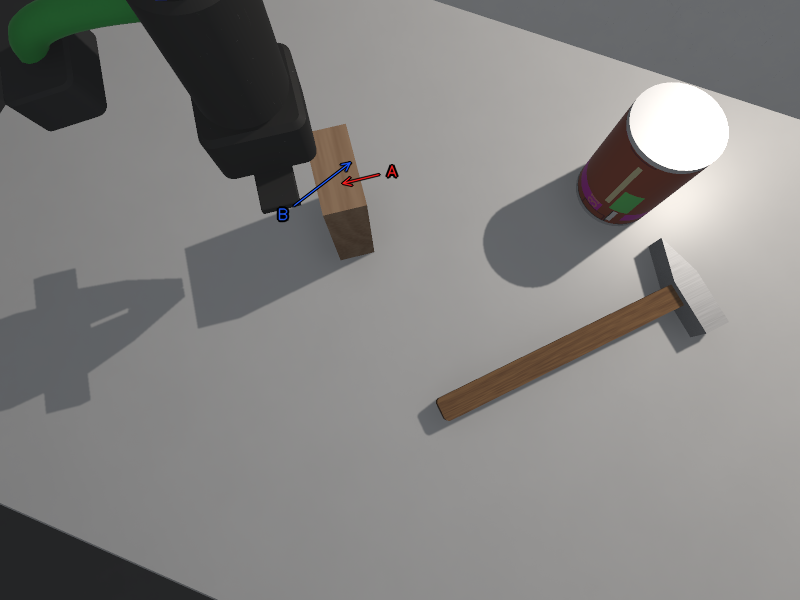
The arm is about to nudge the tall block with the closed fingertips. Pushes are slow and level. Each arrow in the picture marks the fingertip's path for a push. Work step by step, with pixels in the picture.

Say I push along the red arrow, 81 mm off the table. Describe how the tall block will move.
Center of mass: [342, 199]
Path: [379, 174] to [343, 183]
The push is 81 mm up, and the edge of the base is 16 mm past the center of mass.
Tipping takes table friction over about 0.2, and most tables have more.
Answer: It starts to tip over.
